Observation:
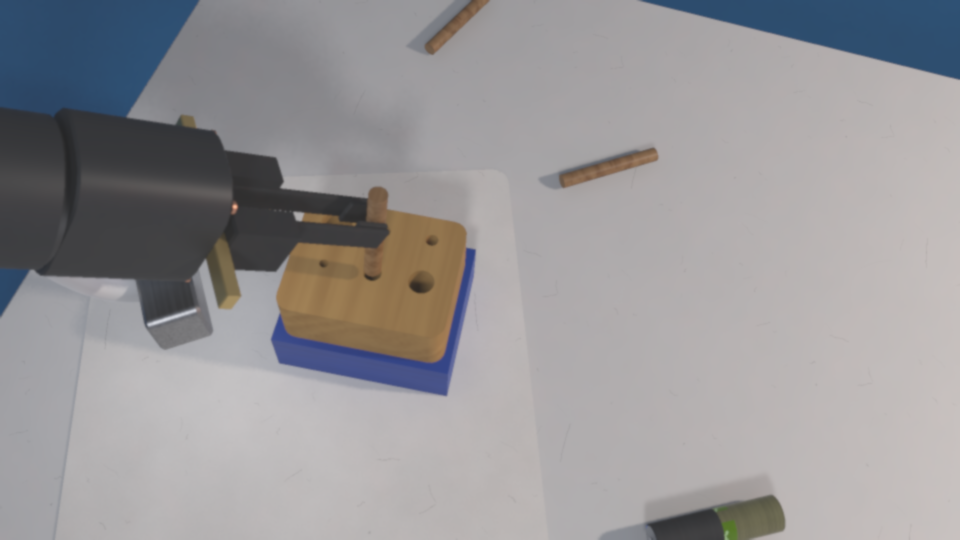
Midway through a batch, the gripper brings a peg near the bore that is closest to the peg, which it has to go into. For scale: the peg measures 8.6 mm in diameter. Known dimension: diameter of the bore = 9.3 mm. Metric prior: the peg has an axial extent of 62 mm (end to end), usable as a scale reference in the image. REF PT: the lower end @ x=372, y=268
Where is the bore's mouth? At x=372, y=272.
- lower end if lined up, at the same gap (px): x=371, y=266
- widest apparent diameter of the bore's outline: 19 px
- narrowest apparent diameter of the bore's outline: 16 px
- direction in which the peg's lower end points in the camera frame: [-0.14, 0.50, 0.85]

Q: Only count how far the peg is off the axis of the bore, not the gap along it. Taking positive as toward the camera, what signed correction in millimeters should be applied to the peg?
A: -1 mm

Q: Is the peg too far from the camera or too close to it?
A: Too close to the camera, by 1 mm.
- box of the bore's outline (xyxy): [363, 264, 381, 280]
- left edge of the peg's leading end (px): x=363, y=269

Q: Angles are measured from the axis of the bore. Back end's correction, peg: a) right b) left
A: b

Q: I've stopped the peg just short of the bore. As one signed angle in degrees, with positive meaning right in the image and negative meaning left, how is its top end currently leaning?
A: 5°
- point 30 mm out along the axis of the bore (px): x=368, y=240
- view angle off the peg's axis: 30°
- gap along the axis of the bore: 7 mm
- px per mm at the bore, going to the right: 2.1
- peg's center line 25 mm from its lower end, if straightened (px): x=369, y=241
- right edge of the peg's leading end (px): x=381, y=268
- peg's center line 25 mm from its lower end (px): x=374, y=241
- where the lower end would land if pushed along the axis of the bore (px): x=373, y=275
